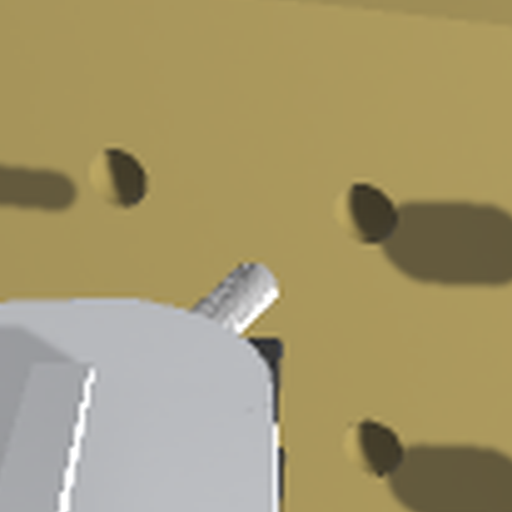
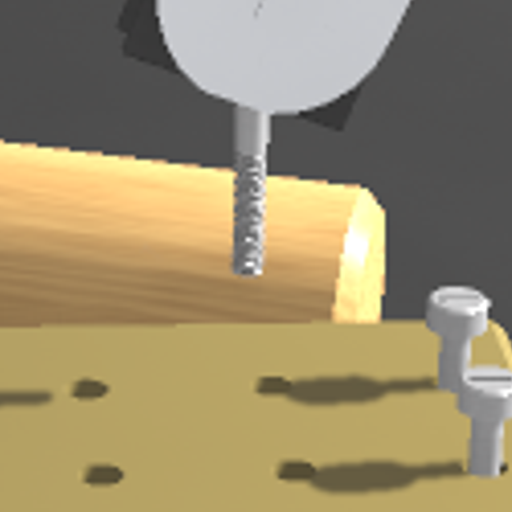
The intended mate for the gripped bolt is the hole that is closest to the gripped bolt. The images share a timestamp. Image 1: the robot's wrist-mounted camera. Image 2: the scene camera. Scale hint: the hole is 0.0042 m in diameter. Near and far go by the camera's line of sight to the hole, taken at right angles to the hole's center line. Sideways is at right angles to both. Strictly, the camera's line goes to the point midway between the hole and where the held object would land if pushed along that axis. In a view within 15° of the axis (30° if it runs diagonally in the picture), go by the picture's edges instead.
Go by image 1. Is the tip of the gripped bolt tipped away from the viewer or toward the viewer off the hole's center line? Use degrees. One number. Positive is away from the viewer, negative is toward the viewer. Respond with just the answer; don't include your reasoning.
4
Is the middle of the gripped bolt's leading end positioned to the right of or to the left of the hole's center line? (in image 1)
Left
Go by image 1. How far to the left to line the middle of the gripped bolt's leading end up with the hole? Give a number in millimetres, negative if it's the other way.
-2.3
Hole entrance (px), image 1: [366, 214]
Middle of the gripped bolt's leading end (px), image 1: [255, 284]
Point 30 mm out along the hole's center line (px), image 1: [168, 448]
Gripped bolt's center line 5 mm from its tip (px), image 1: [221, 316]
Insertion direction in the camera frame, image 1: [0.35, -0.45, 0.82]
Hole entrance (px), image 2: [271, 385]
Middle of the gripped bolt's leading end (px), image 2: [247, 271]
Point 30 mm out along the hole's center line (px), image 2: [284, 86]
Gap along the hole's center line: 11.6 mm
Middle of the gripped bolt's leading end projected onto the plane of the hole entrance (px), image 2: [242, 384]
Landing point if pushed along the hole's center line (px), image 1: [326, 203]
